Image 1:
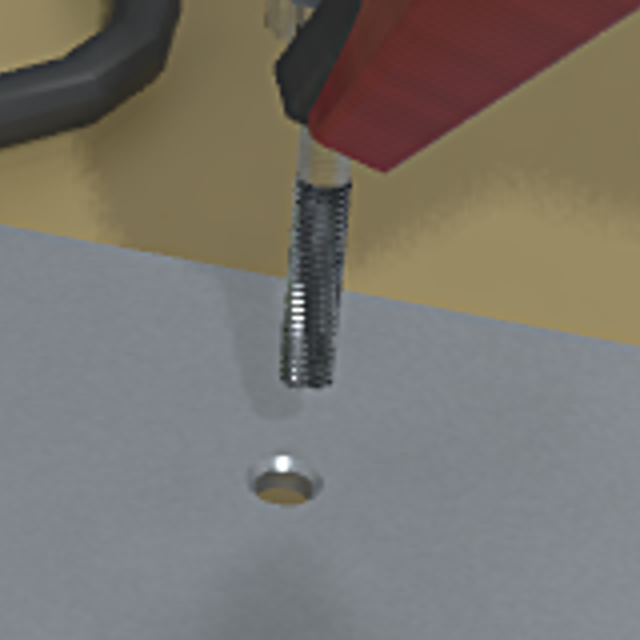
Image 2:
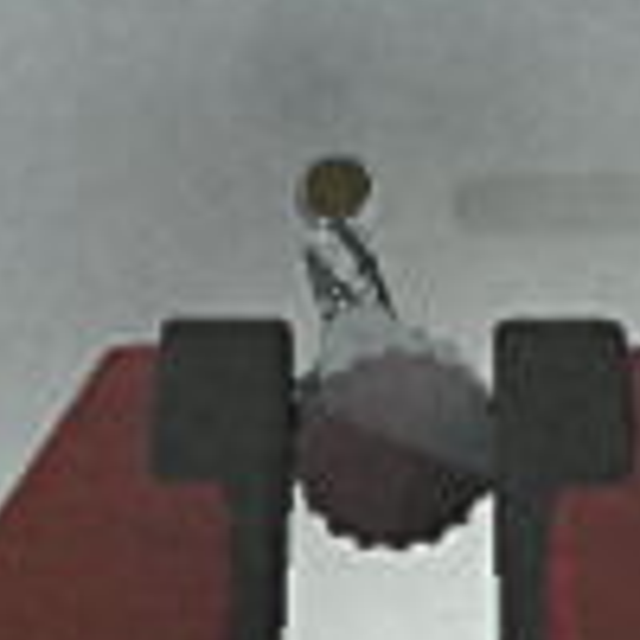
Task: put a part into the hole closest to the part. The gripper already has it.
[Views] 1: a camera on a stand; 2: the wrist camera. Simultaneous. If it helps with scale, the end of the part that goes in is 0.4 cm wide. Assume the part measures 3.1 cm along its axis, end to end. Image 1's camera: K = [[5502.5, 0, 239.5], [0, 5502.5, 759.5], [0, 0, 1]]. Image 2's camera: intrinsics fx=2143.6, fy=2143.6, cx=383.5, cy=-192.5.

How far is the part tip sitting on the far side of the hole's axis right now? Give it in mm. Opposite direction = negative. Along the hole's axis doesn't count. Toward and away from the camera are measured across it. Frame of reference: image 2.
0.8
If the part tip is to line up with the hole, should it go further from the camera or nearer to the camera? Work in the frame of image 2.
Nearer
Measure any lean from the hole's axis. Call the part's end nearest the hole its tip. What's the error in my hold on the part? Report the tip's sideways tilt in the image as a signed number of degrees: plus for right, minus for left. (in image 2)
-6°
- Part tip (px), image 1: [306, 379]
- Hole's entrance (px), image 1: [284, 481]
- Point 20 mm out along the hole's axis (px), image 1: [309, 251]
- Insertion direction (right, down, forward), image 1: [-0.08, 0.75, 0.65]
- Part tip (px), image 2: [336, 246]
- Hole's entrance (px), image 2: [337, 191]
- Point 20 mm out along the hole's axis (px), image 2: [333, 293]
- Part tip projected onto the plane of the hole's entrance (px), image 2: [337, 203]
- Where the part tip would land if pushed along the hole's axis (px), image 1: [294, 480]
